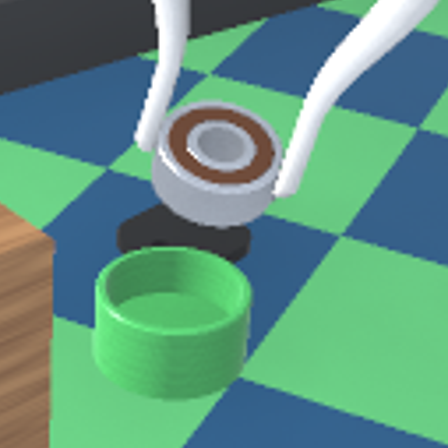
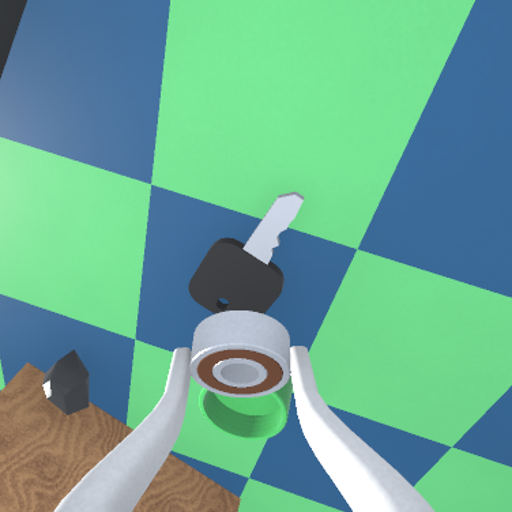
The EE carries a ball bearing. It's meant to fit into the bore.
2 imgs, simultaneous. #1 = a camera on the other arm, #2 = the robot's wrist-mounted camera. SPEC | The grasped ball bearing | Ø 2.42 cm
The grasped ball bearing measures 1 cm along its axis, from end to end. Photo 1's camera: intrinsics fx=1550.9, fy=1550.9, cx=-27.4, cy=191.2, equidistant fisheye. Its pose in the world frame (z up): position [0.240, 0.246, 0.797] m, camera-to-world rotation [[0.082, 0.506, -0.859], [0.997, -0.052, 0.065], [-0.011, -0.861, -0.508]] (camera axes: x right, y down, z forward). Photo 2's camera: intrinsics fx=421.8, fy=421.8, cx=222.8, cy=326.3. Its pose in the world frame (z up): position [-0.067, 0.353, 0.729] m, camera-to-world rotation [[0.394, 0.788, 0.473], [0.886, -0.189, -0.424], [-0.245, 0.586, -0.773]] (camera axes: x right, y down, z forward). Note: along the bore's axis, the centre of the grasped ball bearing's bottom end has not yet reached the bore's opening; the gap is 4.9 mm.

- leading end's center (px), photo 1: (212, 179)
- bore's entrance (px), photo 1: (174, 287)
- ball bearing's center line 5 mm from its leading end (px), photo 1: (217, 161)
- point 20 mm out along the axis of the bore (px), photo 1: (181, 190)
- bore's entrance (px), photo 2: (241, 410)
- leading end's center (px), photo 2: (241, 341)
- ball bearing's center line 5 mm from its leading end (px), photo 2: (240, 357)
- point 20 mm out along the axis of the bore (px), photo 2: (226, 465)
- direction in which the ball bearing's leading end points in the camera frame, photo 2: [0.07, -0.79, 0.61]
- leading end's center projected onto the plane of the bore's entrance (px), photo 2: (245, 329)
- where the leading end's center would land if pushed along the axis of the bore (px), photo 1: (210, 201)
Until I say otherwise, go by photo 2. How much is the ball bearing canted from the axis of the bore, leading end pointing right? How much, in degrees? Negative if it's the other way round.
-12
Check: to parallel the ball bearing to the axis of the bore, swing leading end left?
no
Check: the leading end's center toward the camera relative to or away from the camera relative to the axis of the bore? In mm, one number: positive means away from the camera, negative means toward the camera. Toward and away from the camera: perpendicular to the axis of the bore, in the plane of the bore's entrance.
-30.8
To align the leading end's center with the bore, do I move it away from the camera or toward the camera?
away
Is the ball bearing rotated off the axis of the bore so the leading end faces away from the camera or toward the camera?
toward
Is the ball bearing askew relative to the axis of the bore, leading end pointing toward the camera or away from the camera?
toward
